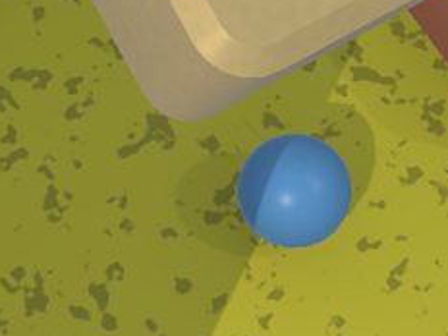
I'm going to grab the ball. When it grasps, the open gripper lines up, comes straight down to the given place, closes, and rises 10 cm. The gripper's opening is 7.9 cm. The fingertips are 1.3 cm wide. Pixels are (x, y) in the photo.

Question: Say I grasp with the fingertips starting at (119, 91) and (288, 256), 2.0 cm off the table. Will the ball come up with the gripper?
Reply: No.
